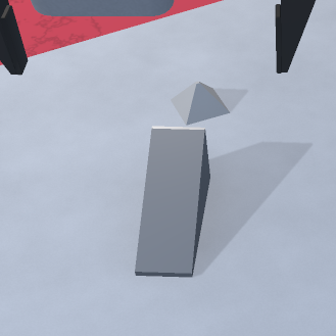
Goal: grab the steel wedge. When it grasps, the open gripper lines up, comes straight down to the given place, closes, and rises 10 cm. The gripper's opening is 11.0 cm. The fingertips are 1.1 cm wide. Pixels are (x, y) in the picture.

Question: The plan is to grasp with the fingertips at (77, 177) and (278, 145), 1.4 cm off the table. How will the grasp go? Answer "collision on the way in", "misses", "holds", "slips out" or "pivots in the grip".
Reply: holds
